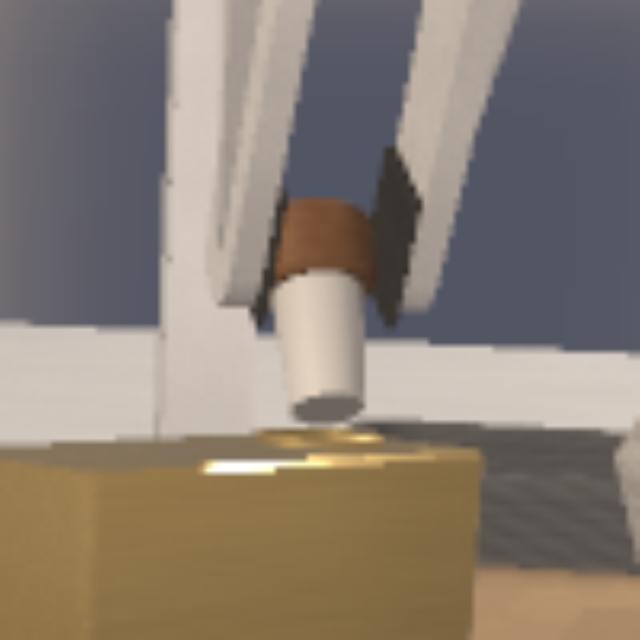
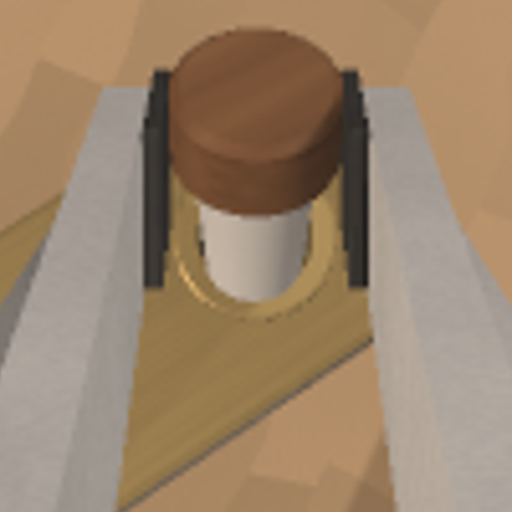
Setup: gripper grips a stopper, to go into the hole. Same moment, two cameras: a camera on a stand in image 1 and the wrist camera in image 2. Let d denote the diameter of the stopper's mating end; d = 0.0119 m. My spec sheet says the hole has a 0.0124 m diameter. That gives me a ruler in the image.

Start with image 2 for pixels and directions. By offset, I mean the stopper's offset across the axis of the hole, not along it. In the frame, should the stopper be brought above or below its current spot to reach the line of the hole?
Above
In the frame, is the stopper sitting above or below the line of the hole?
Below
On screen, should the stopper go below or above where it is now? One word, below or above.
above
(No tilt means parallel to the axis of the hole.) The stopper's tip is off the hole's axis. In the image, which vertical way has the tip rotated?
Down
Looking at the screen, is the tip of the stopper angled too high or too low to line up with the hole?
Too low
